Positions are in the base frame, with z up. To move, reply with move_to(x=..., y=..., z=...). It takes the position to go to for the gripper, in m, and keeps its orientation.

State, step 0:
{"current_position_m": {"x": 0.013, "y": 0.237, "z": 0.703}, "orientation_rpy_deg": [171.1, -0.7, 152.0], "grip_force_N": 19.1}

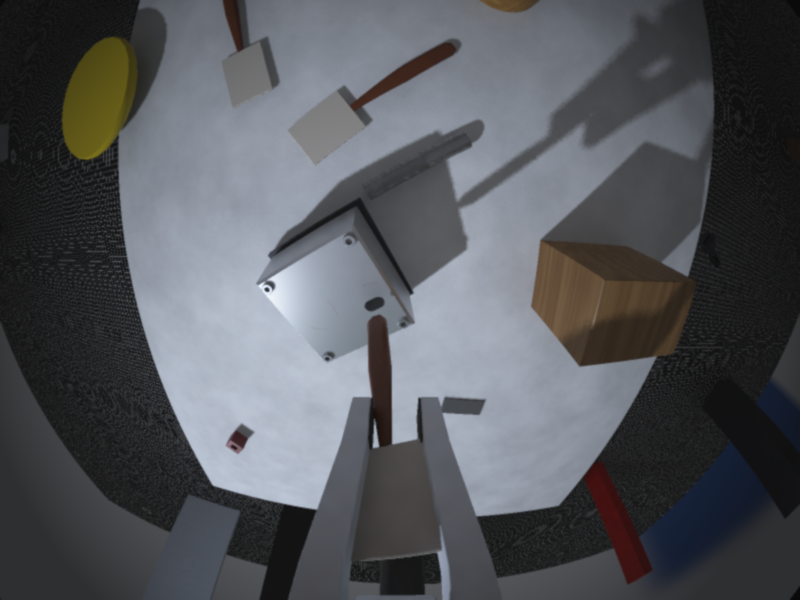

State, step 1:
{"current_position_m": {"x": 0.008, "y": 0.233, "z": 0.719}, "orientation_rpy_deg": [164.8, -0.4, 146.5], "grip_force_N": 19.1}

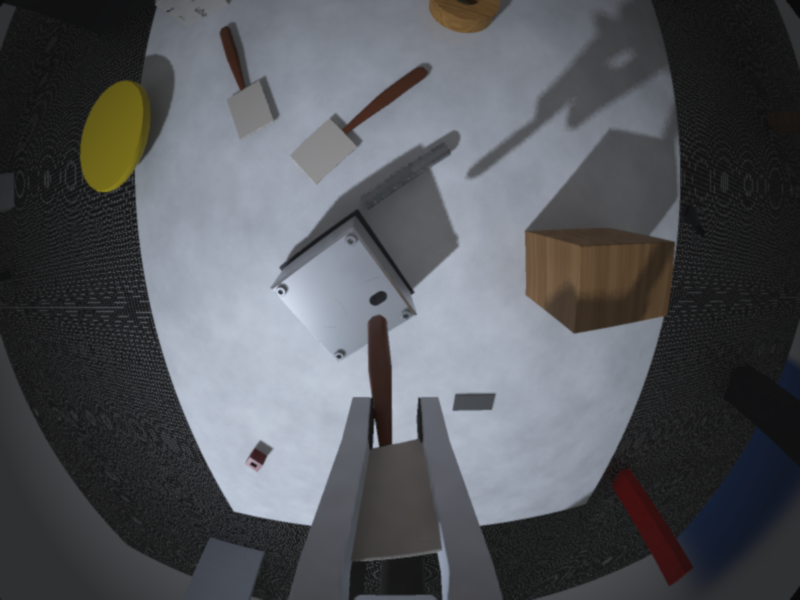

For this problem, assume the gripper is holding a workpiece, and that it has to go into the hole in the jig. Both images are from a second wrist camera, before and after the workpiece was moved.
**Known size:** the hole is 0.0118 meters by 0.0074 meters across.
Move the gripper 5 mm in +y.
move_to(x=0.008, y=0.238, z=0.719)
